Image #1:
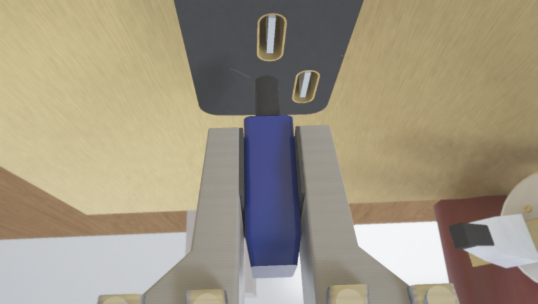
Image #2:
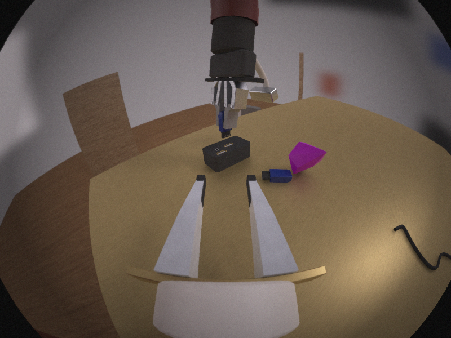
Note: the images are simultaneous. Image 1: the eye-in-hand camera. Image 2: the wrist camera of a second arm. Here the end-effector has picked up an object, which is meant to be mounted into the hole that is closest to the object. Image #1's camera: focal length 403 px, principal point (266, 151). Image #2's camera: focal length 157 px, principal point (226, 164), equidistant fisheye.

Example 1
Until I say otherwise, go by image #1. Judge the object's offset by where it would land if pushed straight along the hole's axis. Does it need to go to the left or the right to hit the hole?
right
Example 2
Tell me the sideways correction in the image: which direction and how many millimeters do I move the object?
Right, 2 mm
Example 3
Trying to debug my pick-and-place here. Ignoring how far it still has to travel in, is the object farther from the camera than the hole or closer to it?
Farther
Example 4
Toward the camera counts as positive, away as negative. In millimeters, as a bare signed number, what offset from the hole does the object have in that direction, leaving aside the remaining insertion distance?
-3
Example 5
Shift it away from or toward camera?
Toward
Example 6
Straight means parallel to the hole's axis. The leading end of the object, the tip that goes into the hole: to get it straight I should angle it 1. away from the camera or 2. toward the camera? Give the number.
2
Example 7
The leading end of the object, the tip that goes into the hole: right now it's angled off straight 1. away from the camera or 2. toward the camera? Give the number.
1
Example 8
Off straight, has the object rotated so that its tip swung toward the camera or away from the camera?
Away from the camera
